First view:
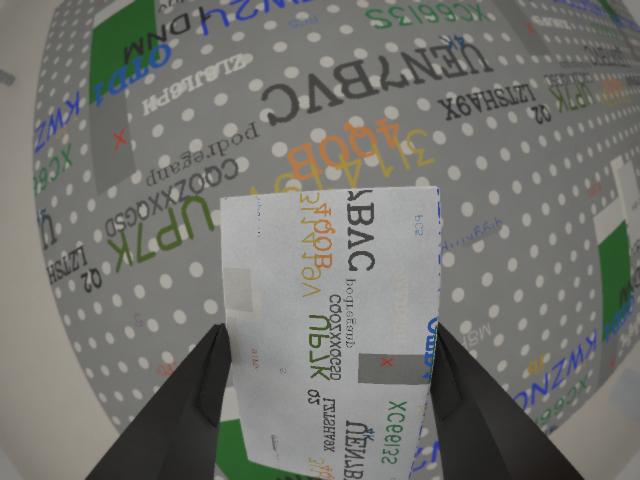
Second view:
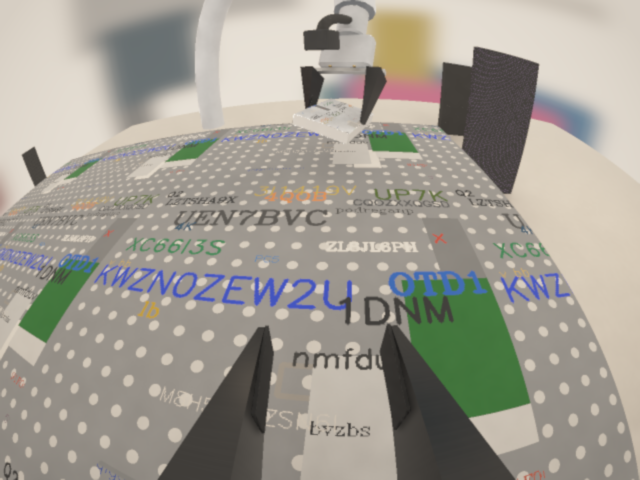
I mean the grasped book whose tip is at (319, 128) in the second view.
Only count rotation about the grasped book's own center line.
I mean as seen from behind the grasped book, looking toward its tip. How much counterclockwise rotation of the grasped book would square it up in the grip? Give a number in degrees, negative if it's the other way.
-16
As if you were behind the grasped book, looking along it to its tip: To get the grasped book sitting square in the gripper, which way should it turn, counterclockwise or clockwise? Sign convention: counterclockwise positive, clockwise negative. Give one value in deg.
-16
